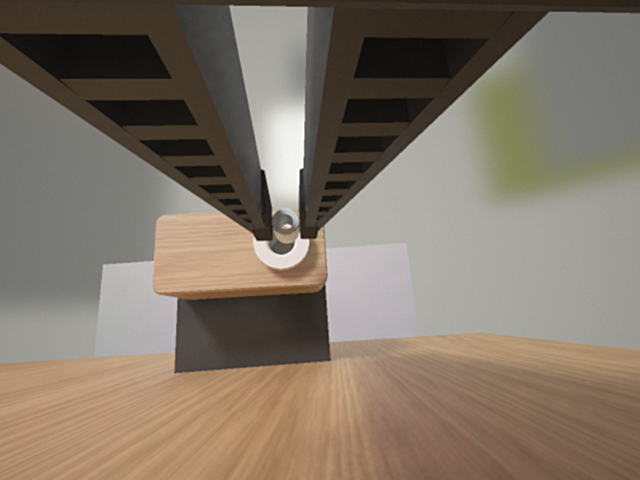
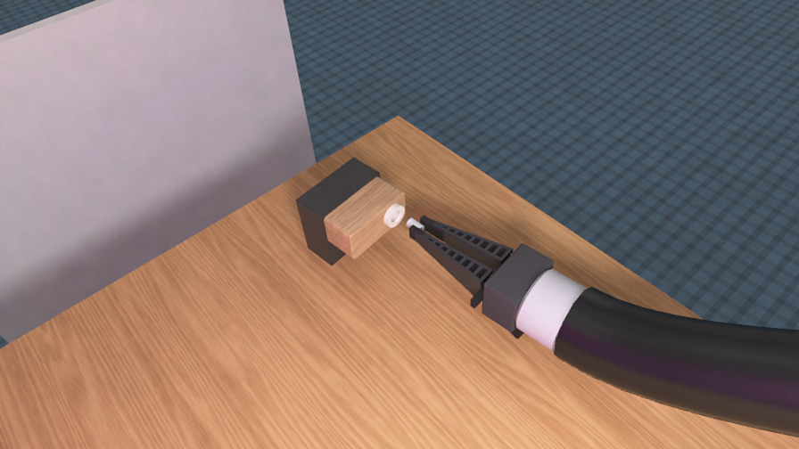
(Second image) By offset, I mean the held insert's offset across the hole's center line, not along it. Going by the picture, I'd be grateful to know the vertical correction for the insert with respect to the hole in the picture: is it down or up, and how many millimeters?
Down, 3.1 mm

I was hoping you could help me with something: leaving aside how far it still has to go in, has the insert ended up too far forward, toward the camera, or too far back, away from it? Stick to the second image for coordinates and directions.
back

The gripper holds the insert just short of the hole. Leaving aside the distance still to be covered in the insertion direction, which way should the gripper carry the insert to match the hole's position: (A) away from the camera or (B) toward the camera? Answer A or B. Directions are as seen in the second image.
B

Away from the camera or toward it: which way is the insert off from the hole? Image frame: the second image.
away
